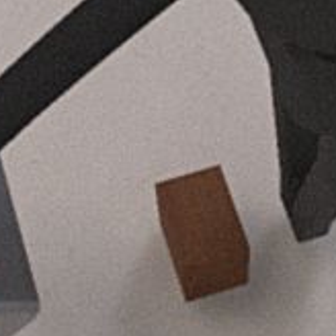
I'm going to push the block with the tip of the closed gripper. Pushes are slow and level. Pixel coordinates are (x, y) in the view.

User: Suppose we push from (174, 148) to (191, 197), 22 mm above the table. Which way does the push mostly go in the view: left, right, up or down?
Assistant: down

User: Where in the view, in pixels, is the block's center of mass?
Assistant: (202, 234)

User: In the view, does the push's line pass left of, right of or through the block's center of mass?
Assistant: Through it

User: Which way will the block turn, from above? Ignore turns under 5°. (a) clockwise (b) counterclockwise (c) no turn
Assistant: c
